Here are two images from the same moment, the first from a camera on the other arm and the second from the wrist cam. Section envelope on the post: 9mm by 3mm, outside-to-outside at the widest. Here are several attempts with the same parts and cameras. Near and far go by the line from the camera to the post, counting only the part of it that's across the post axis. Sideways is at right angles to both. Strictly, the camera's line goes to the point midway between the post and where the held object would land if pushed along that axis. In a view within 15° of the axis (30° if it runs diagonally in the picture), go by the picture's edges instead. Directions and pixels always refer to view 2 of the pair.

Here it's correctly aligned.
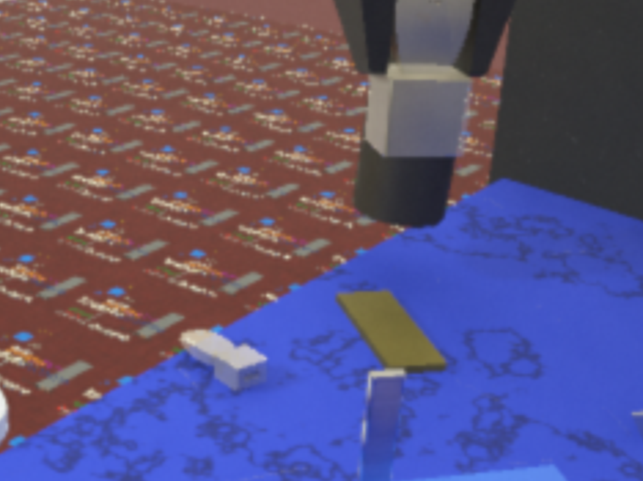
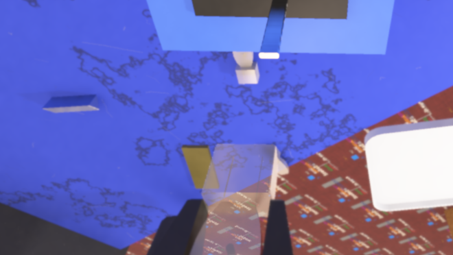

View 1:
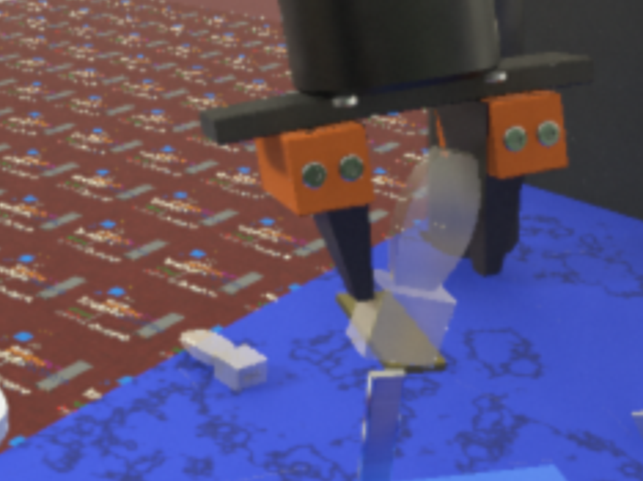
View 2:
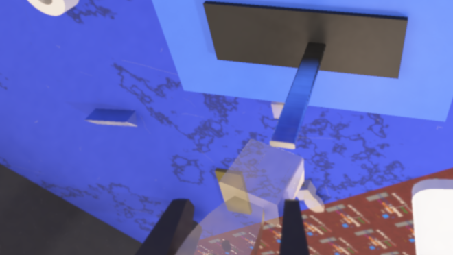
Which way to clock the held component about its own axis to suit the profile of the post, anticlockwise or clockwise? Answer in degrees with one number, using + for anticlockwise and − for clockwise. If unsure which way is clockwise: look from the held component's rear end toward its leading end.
2
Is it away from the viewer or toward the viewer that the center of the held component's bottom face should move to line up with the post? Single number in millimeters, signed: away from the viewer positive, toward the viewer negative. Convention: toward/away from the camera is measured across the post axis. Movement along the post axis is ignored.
0.2
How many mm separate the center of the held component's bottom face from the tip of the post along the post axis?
6.3 mm

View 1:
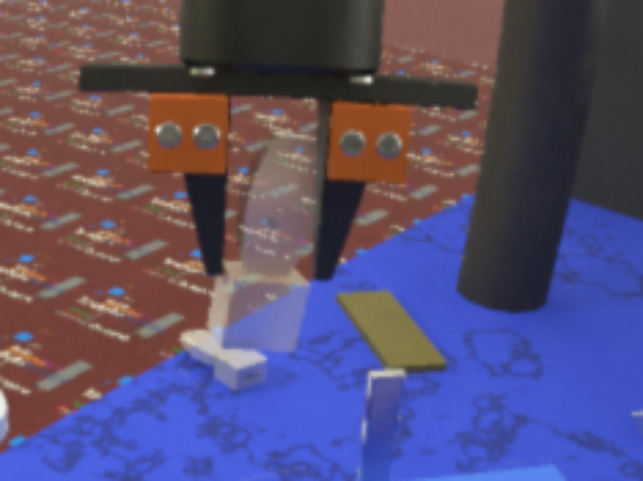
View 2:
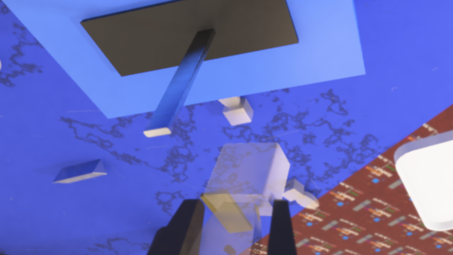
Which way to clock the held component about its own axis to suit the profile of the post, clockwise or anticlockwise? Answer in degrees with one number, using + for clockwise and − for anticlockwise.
1
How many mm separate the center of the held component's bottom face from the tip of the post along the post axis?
5.3 mm

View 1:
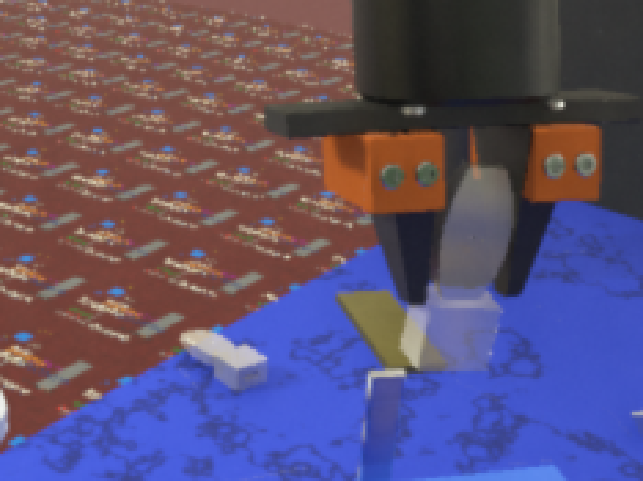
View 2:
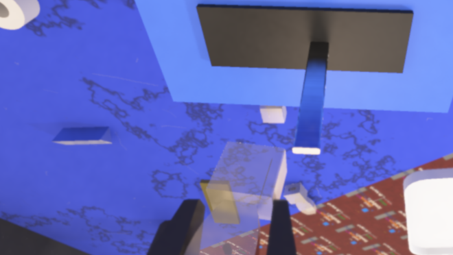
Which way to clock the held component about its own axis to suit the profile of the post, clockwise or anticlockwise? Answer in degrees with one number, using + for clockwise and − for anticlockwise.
-2
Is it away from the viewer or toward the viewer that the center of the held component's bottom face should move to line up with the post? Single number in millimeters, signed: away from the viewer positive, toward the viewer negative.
-6.3
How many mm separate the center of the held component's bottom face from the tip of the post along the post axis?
0.9 mm
